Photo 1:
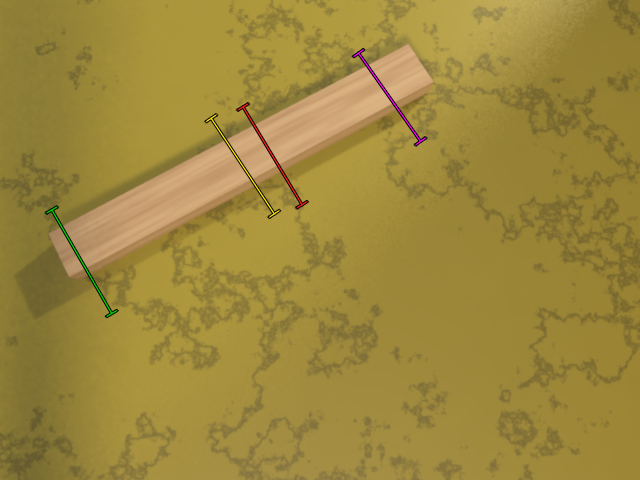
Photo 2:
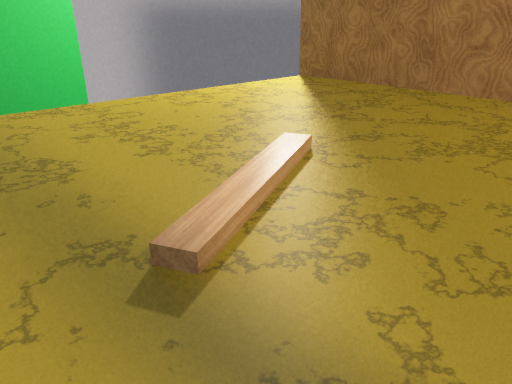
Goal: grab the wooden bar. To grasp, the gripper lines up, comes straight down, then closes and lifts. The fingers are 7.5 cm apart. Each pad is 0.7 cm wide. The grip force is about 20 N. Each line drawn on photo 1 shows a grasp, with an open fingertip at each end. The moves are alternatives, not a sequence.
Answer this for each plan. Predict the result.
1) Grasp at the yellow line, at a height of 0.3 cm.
It's held firmly, and lifts cleanly.
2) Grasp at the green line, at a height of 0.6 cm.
It's held firmly, and lifts cleanly.
